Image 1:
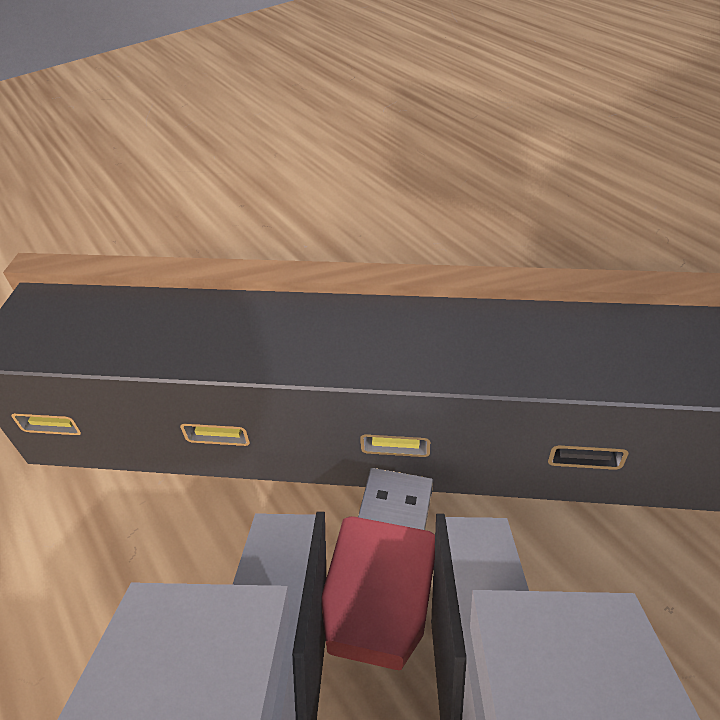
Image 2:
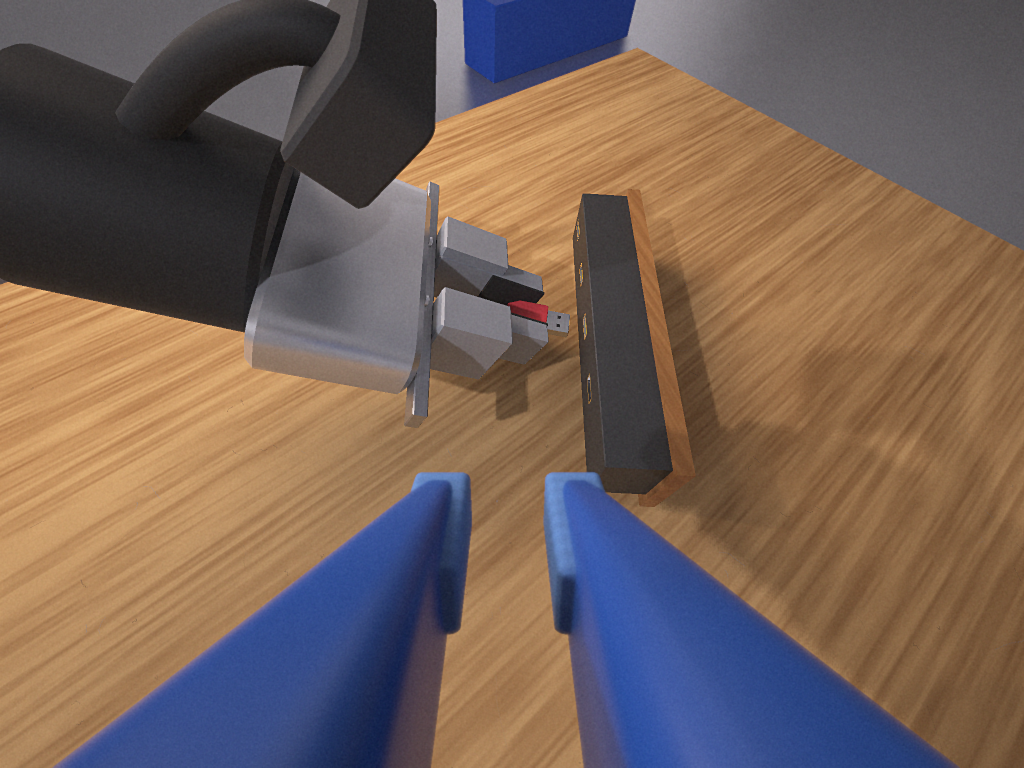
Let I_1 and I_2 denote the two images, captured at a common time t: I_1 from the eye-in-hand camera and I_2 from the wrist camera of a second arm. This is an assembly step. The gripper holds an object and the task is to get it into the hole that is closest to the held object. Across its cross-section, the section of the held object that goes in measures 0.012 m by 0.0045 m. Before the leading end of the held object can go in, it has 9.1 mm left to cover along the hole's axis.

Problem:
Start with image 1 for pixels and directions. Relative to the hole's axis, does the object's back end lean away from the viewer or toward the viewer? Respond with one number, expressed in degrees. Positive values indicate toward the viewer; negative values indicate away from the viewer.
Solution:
+3

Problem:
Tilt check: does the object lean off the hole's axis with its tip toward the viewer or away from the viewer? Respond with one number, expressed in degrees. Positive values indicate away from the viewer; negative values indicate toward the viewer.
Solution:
+3

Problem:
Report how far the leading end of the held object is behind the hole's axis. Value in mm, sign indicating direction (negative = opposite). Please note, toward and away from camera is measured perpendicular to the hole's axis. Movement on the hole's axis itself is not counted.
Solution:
-2.3

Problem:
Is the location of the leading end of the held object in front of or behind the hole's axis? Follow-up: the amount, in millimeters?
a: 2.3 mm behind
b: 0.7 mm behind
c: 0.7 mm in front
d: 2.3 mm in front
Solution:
d

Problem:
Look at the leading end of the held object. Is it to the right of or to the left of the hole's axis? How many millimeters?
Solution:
1.8 mm right

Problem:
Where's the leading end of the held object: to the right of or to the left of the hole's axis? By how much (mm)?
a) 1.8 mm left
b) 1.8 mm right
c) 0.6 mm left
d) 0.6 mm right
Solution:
b
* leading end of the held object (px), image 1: (401, 479)
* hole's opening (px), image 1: (395, 445)
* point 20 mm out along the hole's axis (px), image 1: (387, 536)
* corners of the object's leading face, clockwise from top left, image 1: (370, 466), (433, 477), (432, 491), (370, 480)
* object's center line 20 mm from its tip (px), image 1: (380, 576)
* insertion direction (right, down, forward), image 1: [0.11, -0.72, 0.69]
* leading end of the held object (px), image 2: (568, 325)
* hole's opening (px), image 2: (584, 326)
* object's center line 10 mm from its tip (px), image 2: (549, 322)
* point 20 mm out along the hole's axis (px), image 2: (547, 324)
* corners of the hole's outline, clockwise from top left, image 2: (585, 314), (586, 333), (584, 339), (583, 320)
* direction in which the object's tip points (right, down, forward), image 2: [0.98, 0.18, 0.02]
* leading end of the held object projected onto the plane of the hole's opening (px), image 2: (585, 326)
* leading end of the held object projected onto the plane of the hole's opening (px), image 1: (404, 440)

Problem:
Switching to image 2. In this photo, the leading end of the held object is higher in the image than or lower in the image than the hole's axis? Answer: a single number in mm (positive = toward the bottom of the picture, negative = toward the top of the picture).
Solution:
+0.1
